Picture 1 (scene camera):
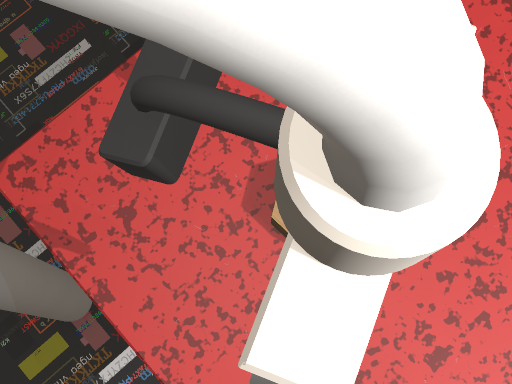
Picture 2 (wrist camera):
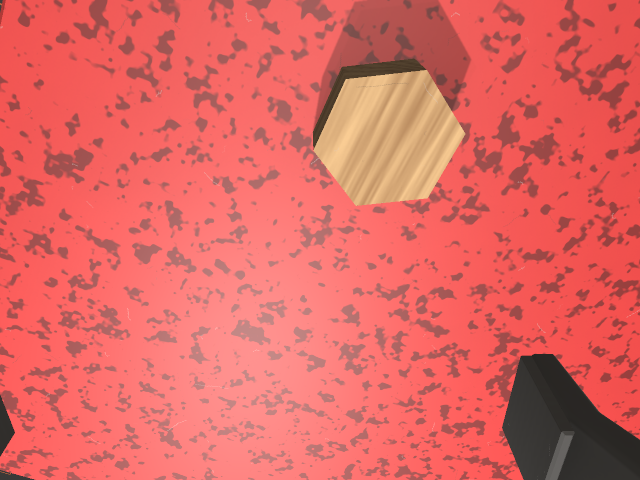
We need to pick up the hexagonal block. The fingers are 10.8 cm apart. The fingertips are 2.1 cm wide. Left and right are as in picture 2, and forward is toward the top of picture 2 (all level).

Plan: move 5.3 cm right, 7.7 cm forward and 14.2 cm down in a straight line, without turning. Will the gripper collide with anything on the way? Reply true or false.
false
